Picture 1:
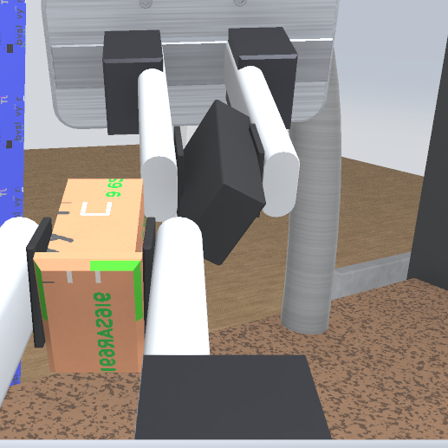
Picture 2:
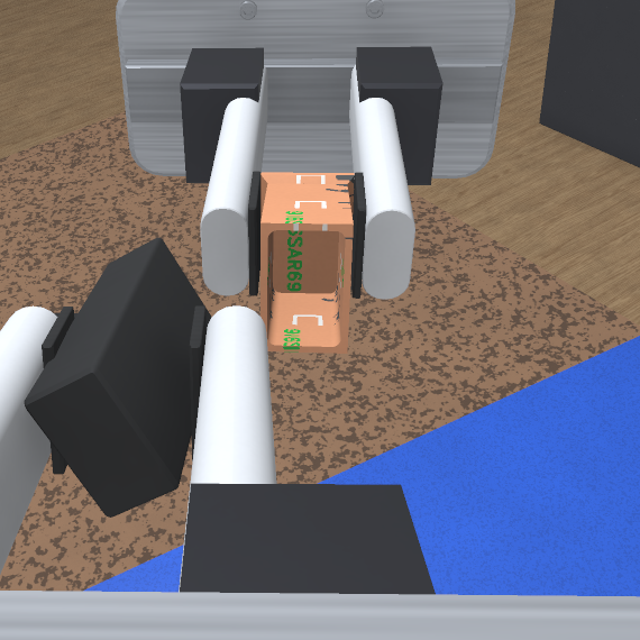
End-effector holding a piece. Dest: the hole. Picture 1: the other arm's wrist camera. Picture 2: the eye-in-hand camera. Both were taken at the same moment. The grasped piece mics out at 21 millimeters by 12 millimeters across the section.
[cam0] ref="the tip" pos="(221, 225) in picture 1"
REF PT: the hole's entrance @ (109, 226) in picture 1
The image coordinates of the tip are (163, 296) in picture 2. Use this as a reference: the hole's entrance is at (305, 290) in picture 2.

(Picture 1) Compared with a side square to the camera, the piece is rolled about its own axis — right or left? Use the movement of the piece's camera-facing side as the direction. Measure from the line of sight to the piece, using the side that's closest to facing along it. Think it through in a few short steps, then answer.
Across its tip, its midline runs from (201, 215) to (241, 235)
Square to the camera, that would run from (198, 227) to (244, 224)
So it's rolled about 35° right
Final answer: right
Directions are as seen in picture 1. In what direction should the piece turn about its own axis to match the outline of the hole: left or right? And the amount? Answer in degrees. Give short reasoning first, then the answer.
Across its tip, its midline runs from (201, 215) to (241, 235)
Matched to the hole, that would run from (198, 225) to (244, 225)
So it's rolled about 30° right
Final answer: left, 30°
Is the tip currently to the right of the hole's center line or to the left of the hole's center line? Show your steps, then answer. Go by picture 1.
Tip at (221, 225), hole at (109, 226)
Gap along the axis ≈ 2.0 mm
Pushed straight in, it lands at (221, 230)
Its miss has a component of 112.9 px right
Scale that way ≈ 4.33 px/mm
Offset = 112.9 / 4.33 = 26.1 mm
Final answer: right
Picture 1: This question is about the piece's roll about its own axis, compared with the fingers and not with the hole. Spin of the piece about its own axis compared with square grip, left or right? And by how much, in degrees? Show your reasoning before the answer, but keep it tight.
Across its tip, its midline runs from (201, 215) to (241, 235)
Square in the fingers, that would run from (198, 225) to (244, 225)
So it's rolled about 30° right
Final answer: right, 30°
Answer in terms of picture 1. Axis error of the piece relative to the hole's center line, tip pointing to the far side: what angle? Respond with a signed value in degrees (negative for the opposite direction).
-1
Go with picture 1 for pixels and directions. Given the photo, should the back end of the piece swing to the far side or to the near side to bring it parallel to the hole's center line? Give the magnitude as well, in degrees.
near side, 1°
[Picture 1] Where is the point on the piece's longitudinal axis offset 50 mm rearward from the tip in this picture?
(214, 136)
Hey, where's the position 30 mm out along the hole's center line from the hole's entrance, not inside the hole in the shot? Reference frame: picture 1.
(119, 164)
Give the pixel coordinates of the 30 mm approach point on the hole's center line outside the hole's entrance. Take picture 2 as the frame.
(303, 362)
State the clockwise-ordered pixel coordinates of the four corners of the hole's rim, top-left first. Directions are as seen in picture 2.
(267, 230), (345, 231), (340, 347), (267, 345)
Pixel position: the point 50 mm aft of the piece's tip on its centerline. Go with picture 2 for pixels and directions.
(101, 446)
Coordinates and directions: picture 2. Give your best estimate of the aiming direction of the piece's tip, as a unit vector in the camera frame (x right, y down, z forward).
[0.11, -0.40, 0.91]
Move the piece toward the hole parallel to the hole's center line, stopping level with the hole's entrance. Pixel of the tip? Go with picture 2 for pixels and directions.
(165, 292)
